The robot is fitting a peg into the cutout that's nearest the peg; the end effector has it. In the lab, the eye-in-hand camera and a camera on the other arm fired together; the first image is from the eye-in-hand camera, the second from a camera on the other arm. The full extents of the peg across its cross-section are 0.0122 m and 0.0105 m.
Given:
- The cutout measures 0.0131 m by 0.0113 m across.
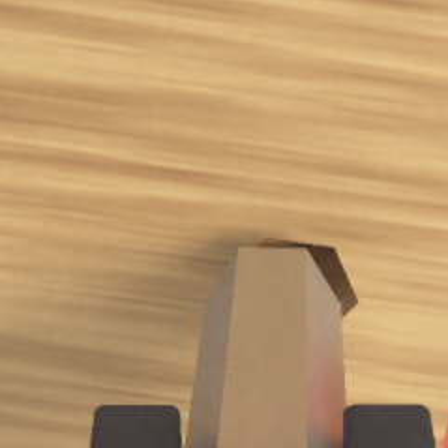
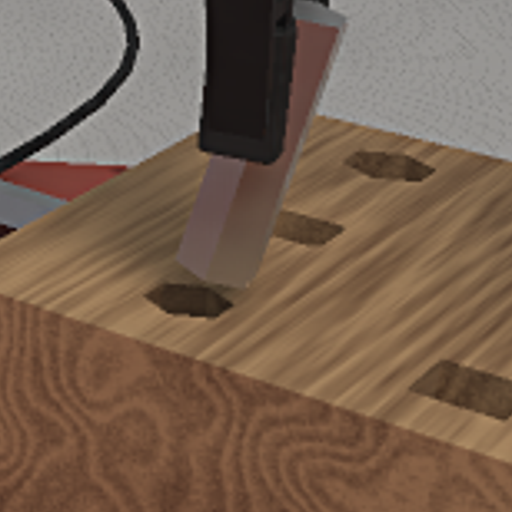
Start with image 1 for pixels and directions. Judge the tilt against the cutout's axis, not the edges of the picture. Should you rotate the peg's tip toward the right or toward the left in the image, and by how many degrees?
Toward the left, 2°
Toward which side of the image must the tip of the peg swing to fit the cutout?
Left
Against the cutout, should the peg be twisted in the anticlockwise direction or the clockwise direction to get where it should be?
clockwise
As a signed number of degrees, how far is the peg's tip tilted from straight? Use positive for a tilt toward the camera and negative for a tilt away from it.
-11°
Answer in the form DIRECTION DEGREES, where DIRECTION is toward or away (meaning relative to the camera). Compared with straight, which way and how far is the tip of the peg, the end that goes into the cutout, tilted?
away 11
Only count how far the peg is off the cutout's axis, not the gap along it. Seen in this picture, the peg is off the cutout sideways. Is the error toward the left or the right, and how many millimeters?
Toward the left, 1.6 mm
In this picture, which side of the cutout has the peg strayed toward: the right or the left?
It has strayed toward the left.
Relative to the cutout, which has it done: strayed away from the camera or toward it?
toward
